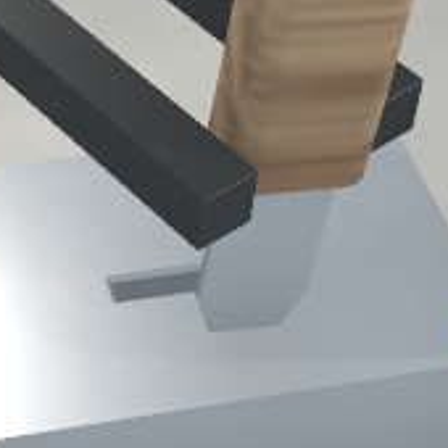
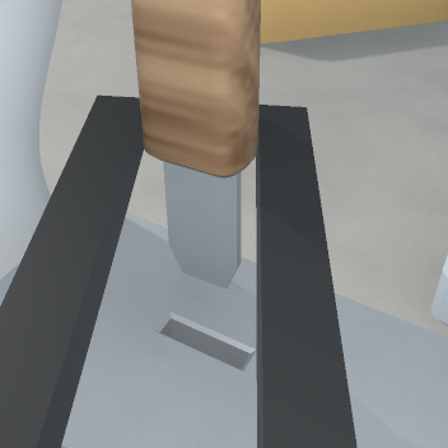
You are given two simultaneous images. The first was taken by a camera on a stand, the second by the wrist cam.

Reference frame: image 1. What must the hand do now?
Tilt the held scraper's top 3° left, pivoting on its lower end. Shift the held scraper 12.2 mm left and 9.6 mm farther from the camera. Then guide it straight in.
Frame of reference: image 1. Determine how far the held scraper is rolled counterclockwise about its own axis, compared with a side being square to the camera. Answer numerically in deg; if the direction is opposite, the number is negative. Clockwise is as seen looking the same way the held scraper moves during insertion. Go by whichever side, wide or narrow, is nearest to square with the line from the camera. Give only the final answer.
+27
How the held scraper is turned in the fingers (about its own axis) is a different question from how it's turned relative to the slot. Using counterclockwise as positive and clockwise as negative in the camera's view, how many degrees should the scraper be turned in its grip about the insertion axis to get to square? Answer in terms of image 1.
+26°
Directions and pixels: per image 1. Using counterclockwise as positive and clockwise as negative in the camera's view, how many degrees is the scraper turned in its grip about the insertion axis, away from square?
-26°
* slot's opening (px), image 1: (173, 280)
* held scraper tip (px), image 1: (242, 326)
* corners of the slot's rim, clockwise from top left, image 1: (111, 279), (226, 262), (234, 281), (117, 298)
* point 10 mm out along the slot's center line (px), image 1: (178, 238)
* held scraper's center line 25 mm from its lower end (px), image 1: (270, 214)
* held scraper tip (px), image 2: (205, 279)
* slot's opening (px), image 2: (205, 340)
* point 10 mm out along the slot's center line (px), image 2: (206, 307)
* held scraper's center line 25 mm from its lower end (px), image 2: (202, 193)
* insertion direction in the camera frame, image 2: [-0.07, 0.86, 0.51]
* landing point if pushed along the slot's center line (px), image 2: (205, 285)
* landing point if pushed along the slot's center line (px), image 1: (241, 335)
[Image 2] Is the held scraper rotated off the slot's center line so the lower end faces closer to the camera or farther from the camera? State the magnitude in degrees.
2° closer
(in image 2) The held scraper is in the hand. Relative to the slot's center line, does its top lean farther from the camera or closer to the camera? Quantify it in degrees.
2° farther
